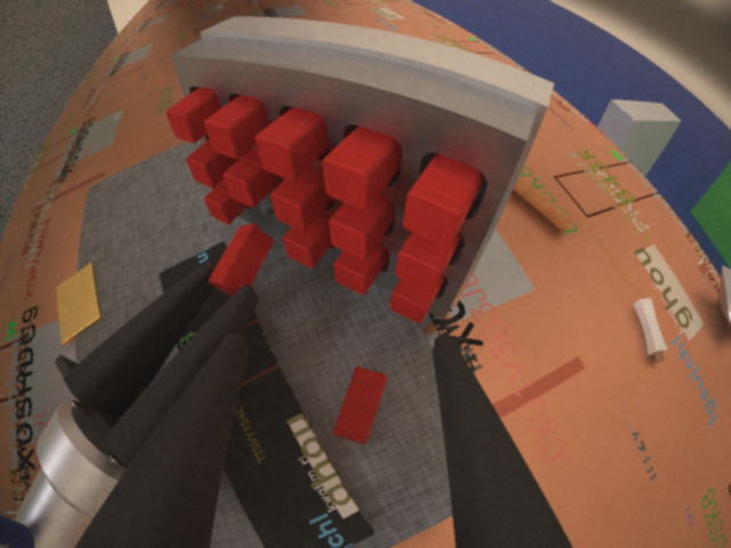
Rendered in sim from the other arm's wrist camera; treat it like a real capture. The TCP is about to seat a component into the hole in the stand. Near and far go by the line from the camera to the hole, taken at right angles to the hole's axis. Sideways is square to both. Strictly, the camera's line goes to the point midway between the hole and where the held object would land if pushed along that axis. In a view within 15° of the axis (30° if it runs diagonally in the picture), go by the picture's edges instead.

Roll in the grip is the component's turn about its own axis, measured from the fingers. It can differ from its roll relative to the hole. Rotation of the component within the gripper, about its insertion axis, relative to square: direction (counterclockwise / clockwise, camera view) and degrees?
counterclockwise, 30.8°
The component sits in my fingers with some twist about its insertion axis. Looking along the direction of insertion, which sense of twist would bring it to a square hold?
Clockwise
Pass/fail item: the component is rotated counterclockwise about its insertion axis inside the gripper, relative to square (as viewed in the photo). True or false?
True
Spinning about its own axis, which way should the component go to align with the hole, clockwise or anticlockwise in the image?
It should go clockwise.
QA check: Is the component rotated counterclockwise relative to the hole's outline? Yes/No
Yes
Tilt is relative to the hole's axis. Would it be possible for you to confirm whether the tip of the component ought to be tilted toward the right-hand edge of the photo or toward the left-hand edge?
It ought to be tilted toward the right-hand edge.
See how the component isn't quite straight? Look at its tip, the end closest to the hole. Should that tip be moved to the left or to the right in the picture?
Right
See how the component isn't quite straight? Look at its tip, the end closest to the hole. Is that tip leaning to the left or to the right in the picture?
Left
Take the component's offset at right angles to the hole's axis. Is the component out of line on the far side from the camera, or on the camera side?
On the far side from the camera, 4.7 mm.
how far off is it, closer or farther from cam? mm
farther, 4.7 mm
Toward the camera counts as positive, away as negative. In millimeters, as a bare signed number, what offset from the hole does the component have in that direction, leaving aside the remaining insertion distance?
-4.7
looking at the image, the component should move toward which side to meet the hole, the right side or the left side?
the left side
